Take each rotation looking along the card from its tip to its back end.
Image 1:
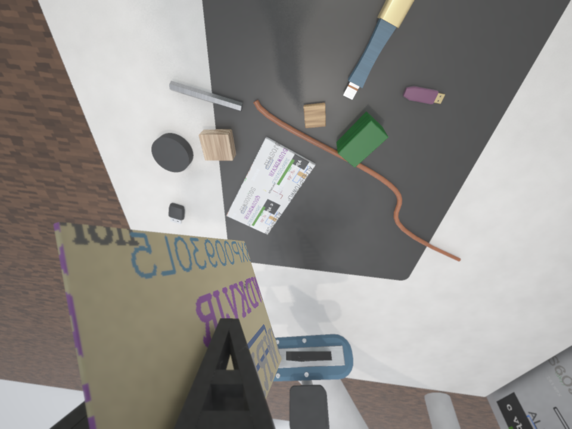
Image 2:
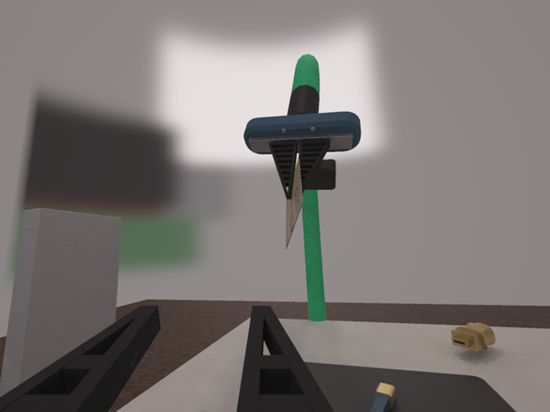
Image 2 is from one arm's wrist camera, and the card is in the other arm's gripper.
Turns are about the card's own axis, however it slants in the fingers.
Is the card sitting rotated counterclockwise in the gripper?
No
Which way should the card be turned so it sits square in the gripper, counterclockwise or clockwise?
Counterclockwise
